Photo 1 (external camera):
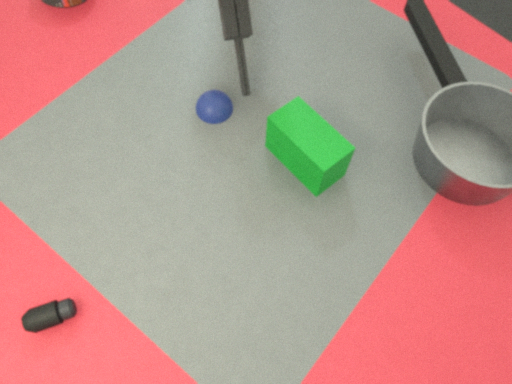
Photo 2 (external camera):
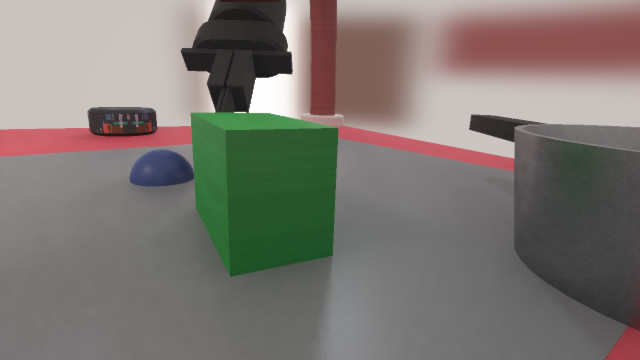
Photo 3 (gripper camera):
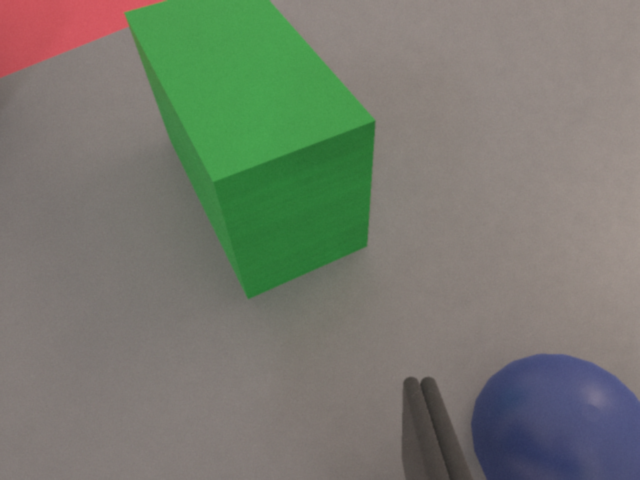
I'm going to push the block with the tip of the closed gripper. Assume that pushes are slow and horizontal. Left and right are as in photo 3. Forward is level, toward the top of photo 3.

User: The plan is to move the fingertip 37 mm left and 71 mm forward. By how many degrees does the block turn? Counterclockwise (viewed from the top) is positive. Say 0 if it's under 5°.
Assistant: 0
